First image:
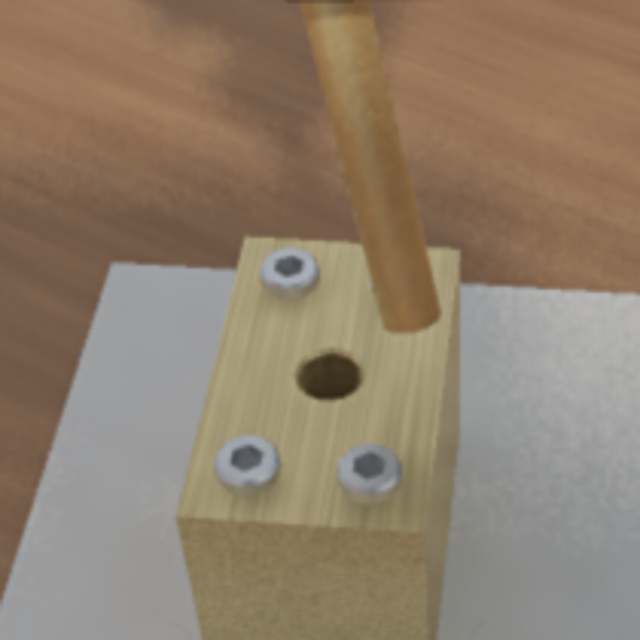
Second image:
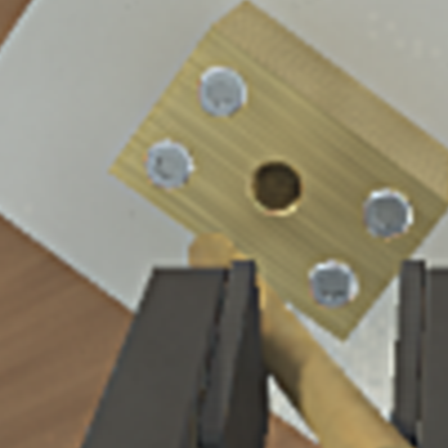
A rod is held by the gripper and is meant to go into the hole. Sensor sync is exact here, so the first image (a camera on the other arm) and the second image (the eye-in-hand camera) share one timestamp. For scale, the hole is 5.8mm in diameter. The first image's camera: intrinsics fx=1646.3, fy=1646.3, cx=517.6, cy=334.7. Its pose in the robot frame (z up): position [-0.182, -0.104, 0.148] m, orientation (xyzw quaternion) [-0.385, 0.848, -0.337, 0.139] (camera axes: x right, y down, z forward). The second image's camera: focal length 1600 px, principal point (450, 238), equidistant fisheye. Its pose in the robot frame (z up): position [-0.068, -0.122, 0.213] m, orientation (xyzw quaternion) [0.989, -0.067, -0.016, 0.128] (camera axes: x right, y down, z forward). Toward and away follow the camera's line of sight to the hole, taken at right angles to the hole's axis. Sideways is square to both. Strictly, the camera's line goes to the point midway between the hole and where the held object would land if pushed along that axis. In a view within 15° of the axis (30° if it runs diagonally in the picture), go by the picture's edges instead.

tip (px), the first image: (411, 318)
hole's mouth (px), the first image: (330, 374)
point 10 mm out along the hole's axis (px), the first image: (323, 299)
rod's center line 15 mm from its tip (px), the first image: (374, 164)
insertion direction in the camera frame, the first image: [-0.02, 0.68, 0.73]
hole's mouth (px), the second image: (276, 188)
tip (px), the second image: (210, 255)
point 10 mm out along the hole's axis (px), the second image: (265, 208)
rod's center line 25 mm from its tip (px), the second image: (260, 317)
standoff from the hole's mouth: 10.2 mm
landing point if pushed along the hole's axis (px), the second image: (224, 232)
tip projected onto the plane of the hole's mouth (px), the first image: (414, 394)

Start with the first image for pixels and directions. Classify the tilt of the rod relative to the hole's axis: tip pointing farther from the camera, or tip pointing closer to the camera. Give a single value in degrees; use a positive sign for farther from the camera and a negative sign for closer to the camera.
-18

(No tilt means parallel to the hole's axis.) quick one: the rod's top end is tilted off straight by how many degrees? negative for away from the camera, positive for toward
-18°

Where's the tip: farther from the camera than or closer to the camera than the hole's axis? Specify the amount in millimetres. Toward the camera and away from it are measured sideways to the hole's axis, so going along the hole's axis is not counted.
3.1 mm closer

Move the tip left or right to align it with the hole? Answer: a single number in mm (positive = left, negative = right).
7.6

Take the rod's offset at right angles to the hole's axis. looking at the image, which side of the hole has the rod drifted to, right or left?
right

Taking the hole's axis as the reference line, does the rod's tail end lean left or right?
left

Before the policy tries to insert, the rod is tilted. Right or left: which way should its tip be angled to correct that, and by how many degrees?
Left, 10 degrees

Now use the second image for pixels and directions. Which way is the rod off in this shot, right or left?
It's off to the left.
